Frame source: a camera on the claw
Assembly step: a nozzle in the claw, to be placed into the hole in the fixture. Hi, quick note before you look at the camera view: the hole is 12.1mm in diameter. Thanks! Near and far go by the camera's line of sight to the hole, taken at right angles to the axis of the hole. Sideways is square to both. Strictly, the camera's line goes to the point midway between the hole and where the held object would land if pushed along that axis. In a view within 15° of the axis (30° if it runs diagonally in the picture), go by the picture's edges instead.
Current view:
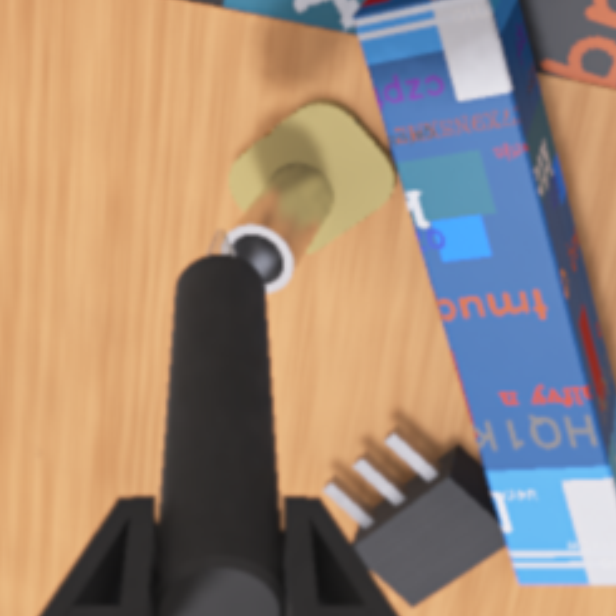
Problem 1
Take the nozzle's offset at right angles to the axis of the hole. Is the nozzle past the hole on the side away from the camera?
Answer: No

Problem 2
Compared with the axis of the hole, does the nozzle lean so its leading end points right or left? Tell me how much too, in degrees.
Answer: 17° left

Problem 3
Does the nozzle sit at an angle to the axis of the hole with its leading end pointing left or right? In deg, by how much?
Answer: 17° left

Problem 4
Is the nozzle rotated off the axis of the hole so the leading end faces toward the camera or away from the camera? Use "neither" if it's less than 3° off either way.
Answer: Away

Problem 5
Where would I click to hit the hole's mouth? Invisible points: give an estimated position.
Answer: (256, 259)

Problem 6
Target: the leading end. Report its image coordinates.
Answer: (220, 233)

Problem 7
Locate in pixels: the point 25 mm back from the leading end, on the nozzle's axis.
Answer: (220, 299)

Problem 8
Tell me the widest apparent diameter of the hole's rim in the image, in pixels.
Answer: 58

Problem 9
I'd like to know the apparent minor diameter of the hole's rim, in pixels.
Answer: 48

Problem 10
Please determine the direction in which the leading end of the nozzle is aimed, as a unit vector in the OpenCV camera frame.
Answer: [0.00, -0.38, 0.93]

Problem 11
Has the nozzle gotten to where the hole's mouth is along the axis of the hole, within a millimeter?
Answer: No

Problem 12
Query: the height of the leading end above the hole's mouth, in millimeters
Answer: 9.7

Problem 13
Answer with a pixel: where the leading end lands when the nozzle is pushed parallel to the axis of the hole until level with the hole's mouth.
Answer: (237, 212)
